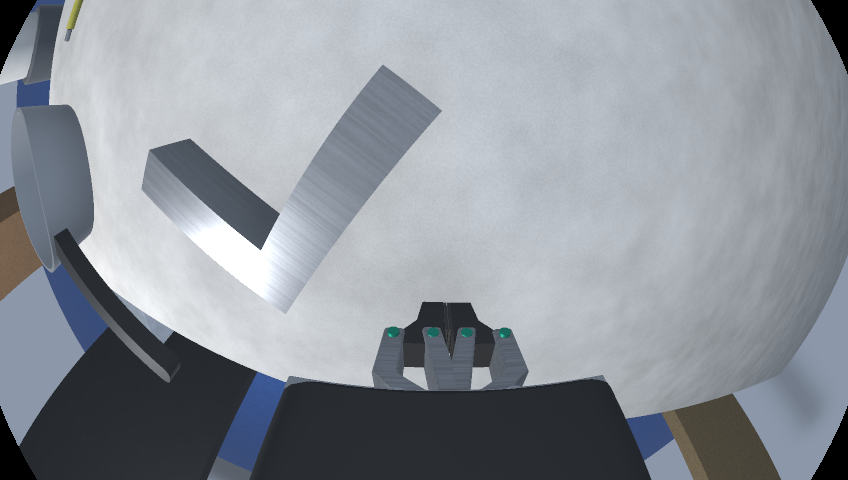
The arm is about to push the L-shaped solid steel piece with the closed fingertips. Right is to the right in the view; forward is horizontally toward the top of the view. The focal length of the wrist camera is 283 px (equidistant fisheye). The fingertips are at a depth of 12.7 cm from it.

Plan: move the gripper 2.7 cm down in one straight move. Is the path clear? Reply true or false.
false

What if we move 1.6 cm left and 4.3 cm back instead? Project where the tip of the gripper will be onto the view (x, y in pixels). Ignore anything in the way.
(413, 370)

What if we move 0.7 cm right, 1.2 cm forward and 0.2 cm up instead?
(462, 296)
